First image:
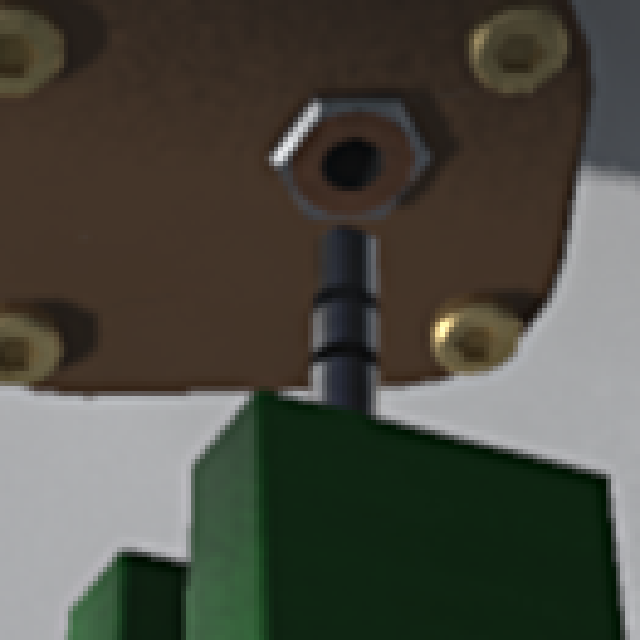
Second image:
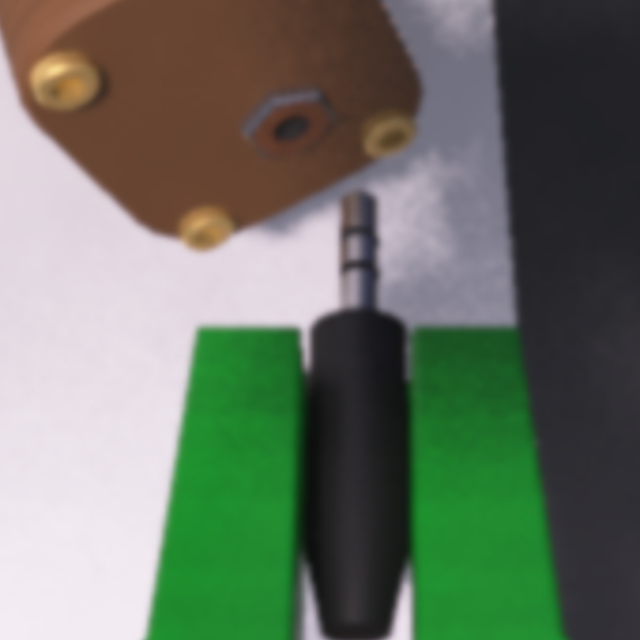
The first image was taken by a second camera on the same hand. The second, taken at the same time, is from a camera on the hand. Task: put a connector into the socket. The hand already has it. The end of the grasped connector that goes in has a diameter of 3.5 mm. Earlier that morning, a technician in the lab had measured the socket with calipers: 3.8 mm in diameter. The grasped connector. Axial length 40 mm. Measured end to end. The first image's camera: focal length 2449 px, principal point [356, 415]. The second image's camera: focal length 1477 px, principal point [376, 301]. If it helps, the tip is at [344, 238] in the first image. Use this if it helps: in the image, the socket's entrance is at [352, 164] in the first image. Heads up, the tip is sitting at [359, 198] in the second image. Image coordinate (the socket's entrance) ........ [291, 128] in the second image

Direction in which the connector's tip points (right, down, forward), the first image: [0.00, -0.85, 0.52]
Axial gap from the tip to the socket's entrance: 12.4 mm
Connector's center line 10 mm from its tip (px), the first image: [344, 395]
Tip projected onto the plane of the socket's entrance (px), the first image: [315, 114]
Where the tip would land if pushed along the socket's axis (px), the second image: [314, 97]
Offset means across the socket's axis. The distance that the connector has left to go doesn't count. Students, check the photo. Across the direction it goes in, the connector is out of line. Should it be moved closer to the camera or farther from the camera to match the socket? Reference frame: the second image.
Farther
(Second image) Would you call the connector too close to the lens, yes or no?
Yes
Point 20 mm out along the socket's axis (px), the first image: [405, 376]
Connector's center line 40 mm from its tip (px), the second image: [356, 629]
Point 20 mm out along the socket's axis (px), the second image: [363, 294]
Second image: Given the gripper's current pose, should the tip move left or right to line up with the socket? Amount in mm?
Left, 3.2 mm
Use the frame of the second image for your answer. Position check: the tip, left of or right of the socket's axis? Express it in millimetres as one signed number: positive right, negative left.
3.2
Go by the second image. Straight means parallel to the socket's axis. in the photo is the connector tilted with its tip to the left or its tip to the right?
right
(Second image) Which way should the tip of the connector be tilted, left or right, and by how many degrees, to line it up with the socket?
Left, 20 degrees
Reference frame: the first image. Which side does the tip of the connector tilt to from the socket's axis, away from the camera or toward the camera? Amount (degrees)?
Toward, 17°
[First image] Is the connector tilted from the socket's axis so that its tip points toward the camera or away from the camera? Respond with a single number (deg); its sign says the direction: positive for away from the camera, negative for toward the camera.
-17
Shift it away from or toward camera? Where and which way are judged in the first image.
Away
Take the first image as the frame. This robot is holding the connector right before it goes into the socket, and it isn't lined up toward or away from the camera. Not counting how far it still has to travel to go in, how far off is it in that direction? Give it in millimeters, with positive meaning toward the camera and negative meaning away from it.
+4.0 mm
